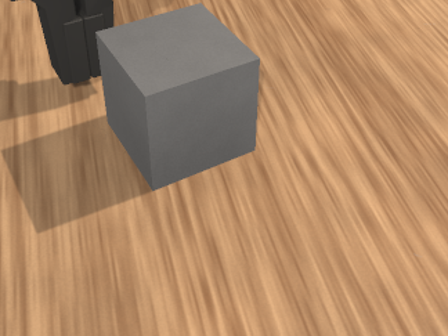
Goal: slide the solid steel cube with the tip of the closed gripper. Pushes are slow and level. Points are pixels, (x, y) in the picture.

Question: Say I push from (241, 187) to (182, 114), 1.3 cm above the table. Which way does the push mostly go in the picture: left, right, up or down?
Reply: up

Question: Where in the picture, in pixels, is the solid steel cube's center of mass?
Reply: (177, 93)

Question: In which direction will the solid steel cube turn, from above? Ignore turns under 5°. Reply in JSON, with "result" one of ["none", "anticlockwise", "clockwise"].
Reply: {"result": "none"}
